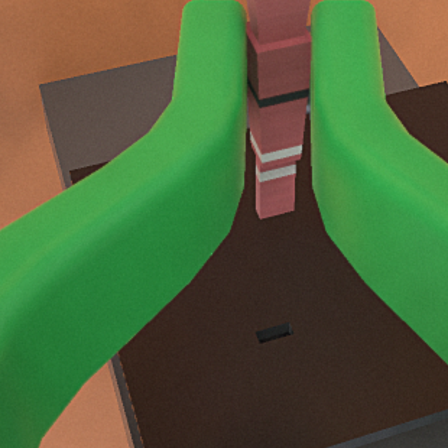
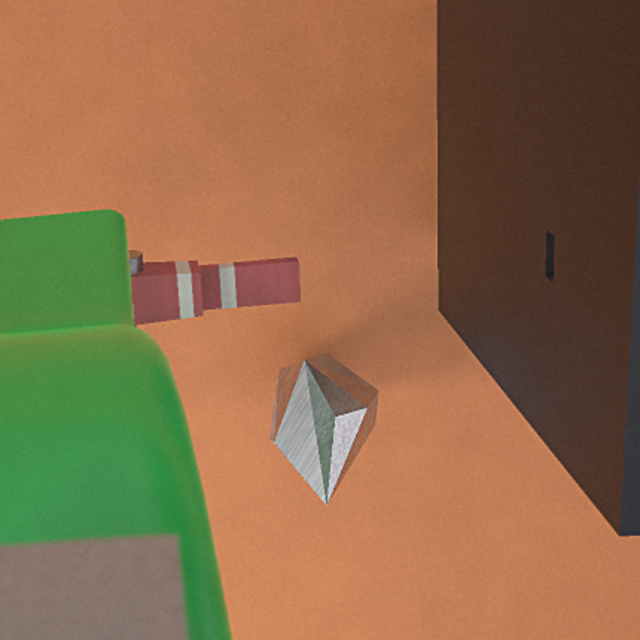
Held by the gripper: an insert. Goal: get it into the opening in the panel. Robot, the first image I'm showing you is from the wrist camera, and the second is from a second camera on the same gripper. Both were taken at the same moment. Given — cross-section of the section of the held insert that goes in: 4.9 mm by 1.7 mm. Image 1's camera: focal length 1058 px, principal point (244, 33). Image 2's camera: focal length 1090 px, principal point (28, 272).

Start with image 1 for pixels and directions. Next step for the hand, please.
It's lined up and straight, so push it straight in.
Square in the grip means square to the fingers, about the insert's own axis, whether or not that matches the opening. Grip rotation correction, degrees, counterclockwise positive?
-19.6°
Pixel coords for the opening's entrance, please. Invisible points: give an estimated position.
(274, 332)
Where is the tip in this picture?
(275, 210)
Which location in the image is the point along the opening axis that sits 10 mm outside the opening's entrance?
(274, 291)
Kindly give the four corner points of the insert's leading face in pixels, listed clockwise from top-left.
(255, 210), (289, 202), (294, 210), (259, 219)
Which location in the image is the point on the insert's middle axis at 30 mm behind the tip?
(277, 38)
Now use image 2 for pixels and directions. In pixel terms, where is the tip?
(299, 279)
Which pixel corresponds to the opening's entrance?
(549, 256)
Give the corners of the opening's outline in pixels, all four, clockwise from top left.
(546, 229), (554, 235), (553, 283), (545, 276)
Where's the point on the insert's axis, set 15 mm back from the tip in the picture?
(166, 290)
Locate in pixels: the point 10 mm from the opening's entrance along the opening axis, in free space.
(457, 265)
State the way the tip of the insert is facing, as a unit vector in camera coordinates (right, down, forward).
[0.99, -0.09, -0.10]
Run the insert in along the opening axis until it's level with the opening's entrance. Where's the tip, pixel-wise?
(549, 256)
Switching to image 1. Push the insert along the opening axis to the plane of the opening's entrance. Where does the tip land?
(274, 332)
